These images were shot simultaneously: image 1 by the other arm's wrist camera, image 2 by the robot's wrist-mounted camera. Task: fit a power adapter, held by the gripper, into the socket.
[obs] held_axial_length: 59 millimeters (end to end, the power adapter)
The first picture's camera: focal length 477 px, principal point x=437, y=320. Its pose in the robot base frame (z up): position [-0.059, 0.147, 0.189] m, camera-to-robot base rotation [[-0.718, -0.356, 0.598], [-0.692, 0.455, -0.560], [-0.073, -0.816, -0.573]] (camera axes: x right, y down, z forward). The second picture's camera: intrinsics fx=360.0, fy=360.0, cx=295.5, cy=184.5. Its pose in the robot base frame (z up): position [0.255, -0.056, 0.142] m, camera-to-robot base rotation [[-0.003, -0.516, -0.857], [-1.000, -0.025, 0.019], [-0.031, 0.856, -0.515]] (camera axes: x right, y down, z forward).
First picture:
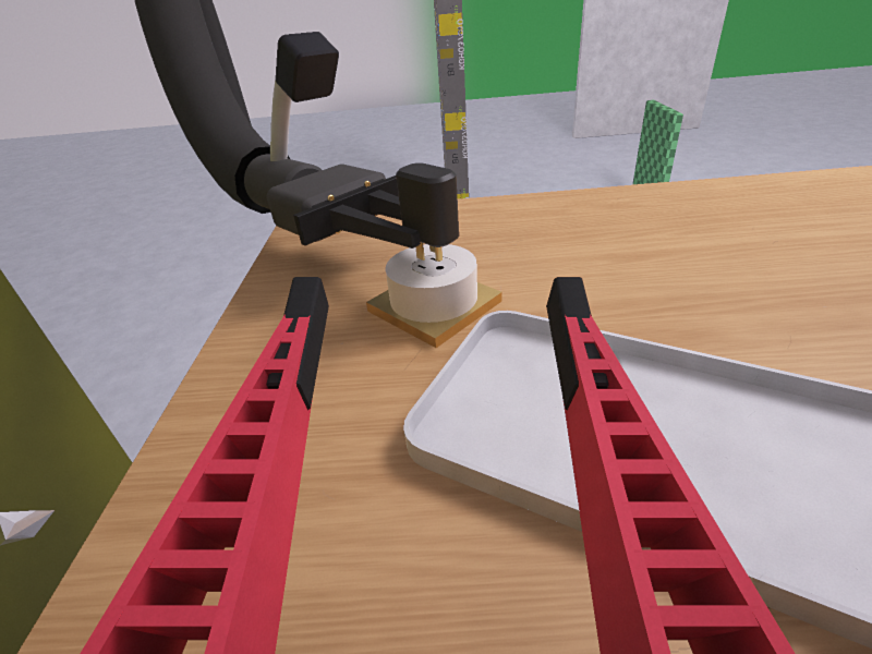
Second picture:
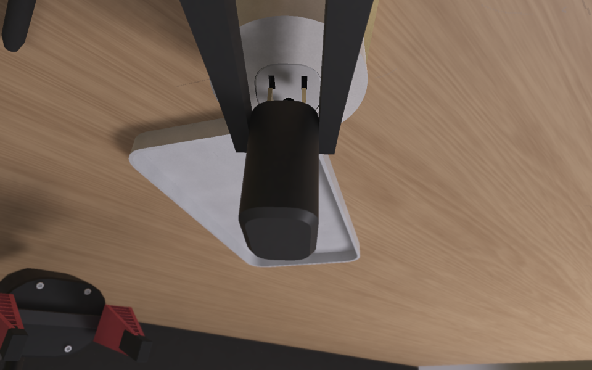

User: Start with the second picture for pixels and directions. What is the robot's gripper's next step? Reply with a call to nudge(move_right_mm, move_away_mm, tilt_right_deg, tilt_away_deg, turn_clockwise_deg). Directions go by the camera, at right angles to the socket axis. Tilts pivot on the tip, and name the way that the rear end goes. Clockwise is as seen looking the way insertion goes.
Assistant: nudge(0.0, 0.0, 0, 0, 0)
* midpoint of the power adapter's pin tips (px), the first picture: x=432, y=257
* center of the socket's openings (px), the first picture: x=433, y=265
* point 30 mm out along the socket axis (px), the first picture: x=429, y=224
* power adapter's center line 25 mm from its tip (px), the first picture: x=429, y=223
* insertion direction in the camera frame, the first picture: [0.07, 0.82, 0.57]
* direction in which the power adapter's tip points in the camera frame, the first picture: [0.07, 0.82, 0.57]
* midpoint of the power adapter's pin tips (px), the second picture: x=287, y=102
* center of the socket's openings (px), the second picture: x=288, y=92
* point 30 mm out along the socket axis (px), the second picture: x=284, y=152
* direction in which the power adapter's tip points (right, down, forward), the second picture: [0.03, -0.86, 0.52]
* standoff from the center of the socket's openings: 5.7 mm
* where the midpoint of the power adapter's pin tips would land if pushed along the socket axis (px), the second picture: x=288, y=92
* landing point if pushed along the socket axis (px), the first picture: x=433, y=265
